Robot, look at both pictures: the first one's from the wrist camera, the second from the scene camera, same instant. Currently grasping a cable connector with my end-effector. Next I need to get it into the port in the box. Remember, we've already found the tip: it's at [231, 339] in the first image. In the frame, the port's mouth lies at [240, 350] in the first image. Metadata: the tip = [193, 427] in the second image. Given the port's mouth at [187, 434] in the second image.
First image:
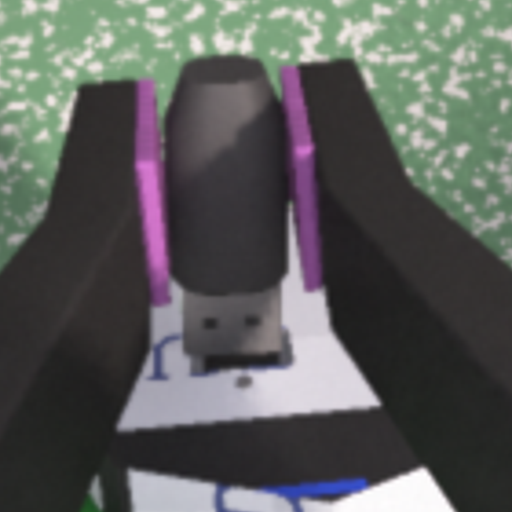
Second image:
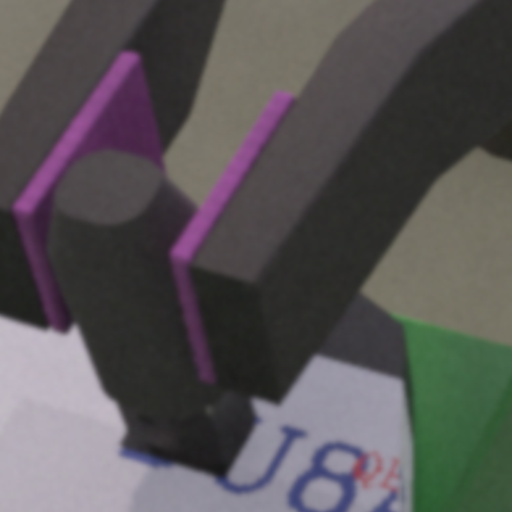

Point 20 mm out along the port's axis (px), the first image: [228, 198]
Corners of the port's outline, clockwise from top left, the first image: [188, 338], [289, 328], [294, 364], [190, 373]
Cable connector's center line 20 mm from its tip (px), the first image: [226, 183]
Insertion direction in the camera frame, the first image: [0.06, 0.90, 0.44]
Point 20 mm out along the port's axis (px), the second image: [149, 300]
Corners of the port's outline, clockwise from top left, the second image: [151, 389], [258, 422], [225, 481], [116, 446]
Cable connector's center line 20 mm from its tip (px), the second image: [144, 291]
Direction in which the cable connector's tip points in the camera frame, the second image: [0.25, 0.59, 0.77]
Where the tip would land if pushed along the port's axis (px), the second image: [195, 437]
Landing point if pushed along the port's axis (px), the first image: [232, 351]
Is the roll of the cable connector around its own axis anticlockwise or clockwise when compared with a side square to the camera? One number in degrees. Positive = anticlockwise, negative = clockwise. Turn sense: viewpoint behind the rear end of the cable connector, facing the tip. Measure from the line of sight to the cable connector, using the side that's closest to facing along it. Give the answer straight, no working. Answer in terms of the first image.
2
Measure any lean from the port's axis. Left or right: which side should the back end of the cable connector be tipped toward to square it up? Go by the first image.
Left
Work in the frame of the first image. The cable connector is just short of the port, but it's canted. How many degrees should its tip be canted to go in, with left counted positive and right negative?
-2°
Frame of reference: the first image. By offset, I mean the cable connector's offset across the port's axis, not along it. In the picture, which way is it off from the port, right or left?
left
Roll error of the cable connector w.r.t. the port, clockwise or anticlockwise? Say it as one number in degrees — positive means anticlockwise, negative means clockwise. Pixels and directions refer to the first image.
-1
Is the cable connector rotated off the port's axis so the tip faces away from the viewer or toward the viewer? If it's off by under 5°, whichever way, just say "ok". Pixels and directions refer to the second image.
ok
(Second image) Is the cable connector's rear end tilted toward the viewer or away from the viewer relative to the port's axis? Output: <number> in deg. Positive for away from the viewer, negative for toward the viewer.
1
